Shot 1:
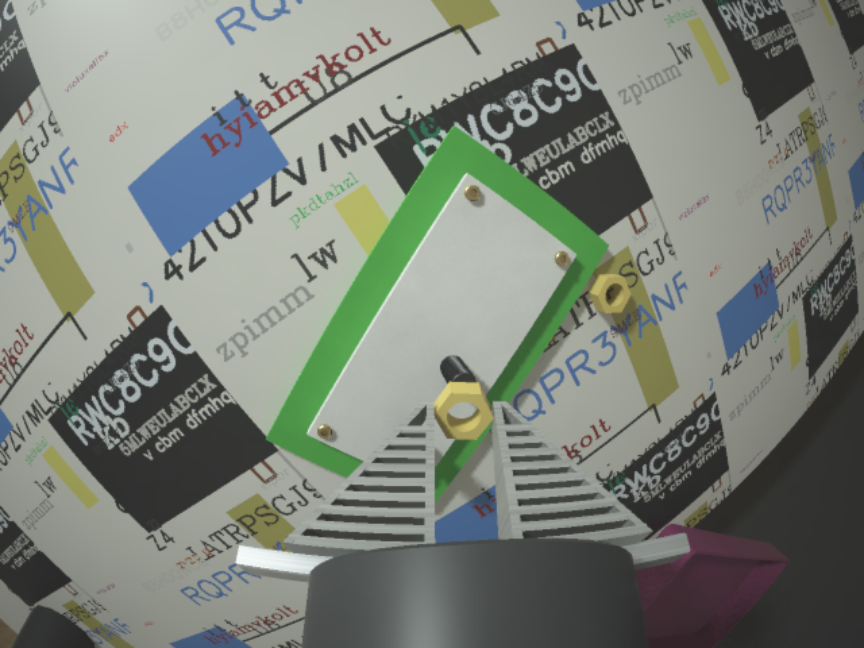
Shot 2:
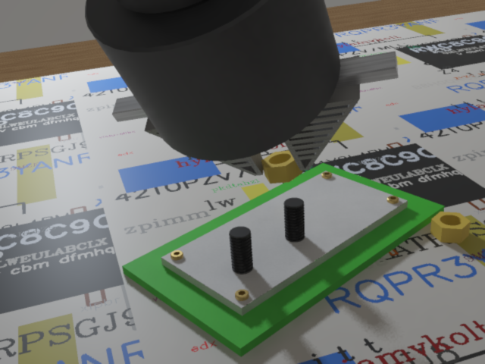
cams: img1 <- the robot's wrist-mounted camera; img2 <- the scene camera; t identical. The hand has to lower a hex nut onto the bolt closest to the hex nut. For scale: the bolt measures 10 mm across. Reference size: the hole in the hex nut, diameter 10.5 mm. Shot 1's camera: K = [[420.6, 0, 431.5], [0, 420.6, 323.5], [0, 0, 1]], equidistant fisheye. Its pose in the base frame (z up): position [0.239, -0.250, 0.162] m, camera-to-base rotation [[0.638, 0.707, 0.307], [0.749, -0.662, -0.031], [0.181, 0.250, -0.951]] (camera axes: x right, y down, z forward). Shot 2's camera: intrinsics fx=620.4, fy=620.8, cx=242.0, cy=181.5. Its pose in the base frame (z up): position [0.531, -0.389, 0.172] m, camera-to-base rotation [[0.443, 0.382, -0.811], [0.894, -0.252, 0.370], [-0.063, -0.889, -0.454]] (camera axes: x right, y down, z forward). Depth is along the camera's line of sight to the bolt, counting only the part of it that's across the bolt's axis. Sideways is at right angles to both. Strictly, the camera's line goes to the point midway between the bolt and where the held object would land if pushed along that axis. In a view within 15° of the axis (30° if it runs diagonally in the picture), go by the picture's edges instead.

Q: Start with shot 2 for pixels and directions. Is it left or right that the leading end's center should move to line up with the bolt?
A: Right
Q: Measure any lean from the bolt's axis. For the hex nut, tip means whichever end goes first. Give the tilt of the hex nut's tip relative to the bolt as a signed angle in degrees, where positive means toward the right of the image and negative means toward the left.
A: +11°
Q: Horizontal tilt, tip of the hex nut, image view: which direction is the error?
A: Right
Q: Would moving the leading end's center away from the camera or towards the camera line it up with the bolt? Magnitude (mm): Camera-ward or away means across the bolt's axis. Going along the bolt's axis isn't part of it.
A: Towards, 1 mm
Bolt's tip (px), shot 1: (464, 385)
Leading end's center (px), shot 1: (462, 404)
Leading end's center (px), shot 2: (283, 174)
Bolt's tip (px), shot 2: (293, 202)
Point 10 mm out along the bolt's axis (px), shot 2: (293, 183)
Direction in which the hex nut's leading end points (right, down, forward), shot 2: [0.24, 0.87, 0.43]
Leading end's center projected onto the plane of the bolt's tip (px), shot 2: (284, 201)
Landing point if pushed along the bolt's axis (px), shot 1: (452, 387)
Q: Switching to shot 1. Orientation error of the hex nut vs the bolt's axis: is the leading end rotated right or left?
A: Right
